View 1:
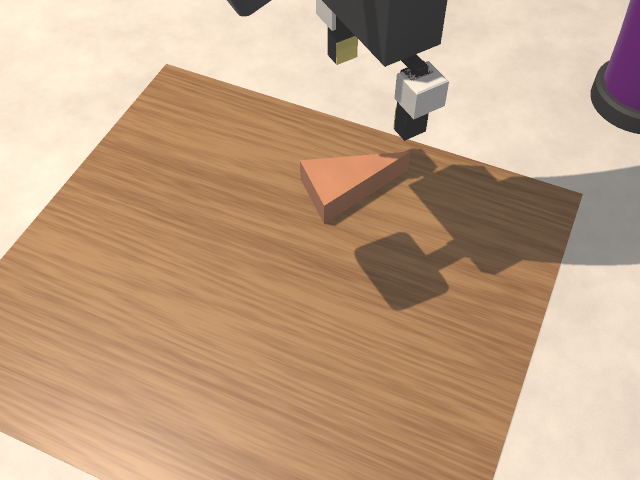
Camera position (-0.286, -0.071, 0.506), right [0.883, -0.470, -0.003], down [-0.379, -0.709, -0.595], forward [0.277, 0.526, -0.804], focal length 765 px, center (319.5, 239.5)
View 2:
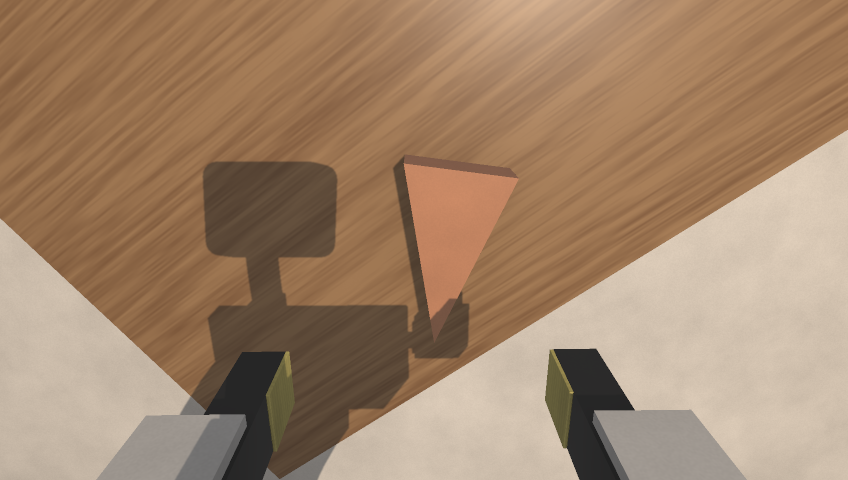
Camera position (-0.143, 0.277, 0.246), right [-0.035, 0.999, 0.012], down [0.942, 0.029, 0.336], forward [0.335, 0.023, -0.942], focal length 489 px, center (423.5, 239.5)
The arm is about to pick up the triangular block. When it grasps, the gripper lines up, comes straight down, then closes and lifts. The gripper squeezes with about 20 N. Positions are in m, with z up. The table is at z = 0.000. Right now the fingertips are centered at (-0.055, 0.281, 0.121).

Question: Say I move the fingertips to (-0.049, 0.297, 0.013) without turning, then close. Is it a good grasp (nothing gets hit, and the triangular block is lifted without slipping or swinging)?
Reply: Yes.

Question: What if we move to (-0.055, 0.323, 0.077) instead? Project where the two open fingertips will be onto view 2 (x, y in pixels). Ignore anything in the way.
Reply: (429, 312) and (627, 310)

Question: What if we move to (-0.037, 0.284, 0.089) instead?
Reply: (323, 367) and (528, 365)
